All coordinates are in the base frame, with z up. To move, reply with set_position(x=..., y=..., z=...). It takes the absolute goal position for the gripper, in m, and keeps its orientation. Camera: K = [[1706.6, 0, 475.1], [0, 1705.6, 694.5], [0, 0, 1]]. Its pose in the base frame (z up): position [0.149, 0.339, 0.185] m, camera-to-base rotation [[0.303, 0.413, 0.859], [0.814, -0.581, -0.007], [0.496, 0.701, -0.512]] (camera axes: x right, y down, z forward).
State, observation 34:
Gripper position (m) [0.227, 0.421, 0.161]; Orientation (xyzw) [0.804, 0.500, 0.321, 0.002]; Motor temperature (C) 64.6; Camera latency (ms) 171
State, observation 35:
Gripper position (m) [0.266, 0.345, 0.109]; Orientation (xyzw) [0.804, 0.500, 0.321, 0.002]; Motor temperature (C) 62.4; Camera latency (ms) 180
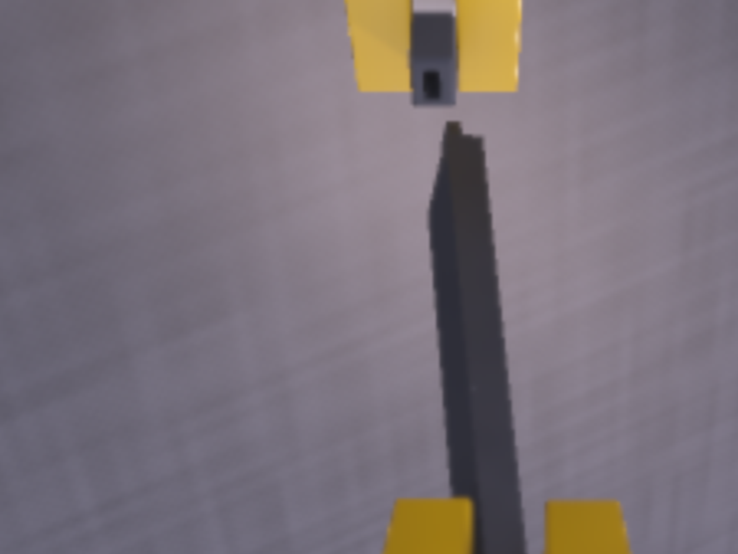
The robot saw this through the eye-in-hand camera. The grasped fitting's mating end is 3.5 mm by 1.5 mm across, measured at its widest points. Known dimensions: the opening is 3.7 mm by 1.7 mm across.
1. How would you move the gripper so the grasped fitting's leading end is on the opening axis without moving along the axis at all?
set_position(x=0.265, y=0.344, z=0.108)
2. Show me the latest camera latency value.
180 ms
